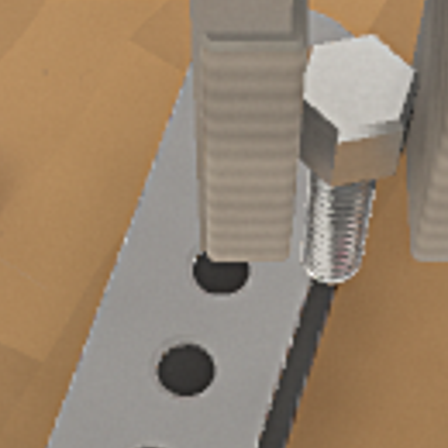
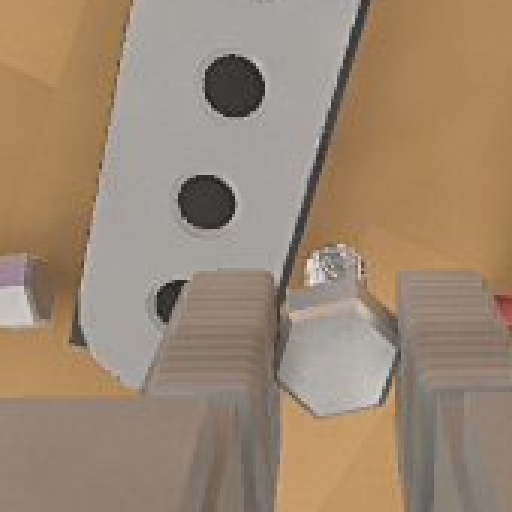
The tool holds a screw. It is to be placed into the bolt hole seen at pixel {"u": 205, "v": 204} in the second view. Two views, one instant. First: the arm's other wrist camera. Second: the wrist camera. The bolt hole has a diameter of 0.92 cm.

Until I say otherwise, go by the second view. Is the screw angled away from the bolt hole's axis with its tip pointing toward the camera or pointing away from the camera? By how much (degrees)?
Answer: away, 3 degrees
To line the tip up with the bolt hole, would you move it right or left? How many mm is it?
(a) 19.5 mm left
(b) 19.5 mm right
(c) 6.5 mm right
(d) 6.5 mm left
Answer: a
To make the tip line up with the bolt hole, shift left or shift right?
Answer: left
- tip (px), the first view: [331, 258]
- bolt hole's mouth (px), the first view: [186, 366]
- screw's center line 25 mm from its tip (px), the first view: [352, 110]
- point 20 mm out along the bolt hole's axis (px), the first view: [180, 294]
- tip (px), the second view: [335, 270]
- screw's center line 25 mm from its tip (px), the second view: [336, 348]
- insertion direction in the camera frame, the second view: [-0.03, -0.49, 0.87]
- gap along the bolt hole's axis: 28.4 mm
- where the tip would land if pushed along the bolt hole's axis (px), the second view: [333, 203]
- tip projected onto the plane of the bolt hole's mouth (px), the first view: [314, 367]
